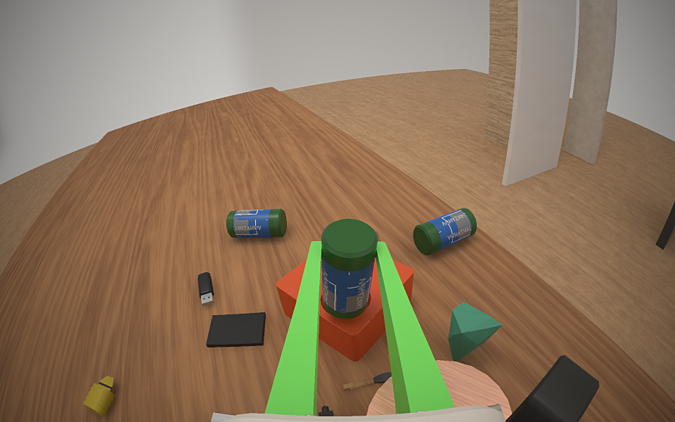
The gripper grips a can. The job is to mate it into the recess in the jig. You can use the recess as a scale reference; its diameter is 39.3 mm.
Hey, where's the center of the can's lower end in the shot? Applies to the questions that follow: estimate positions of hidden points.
[345, 301]

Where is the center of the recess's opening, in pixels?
[345, 298]

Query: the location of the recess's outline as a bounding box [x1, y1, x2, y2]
[320, 280, 370, 317]

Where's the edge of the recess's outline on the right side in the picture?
[370, 295]

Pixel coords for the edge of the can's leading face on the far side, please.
[343, 285]

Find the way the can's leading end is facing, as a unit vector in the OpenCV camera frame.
[-0.02, 0.78, 0.63]

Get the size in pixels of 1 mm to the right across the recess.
1.3

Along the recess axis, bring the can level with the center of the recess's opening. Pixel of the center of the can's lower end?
[345, 307]

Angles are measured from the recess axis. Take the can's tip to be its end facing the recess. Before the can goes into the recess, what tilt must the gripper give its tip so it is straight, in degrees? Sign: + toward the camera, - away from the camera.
+6°

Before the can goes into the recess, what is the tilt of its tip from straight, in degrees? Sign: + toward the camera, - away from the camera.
-6°

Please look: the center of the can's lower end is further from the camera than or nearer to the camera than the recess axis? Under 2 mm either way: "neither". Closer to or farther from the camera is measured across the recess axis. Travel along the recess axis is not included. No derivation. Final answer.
nearer

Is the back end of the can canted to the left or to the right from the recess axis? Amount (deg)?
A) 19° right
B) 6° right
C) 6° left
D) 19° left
B

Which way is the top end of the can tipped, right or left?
It's tipped right.
